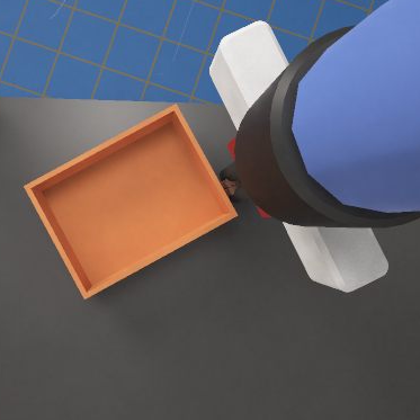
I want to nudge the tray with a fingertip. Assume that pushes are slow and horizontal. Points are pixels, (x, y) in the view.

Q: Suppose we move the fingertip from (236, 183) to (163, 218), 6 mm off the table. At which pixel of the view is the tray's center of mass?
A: (131, 202)

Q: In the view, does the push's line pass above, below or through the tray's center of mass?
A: Below it

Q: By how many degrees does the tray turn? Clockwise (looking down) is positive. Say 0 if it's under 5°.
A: 16
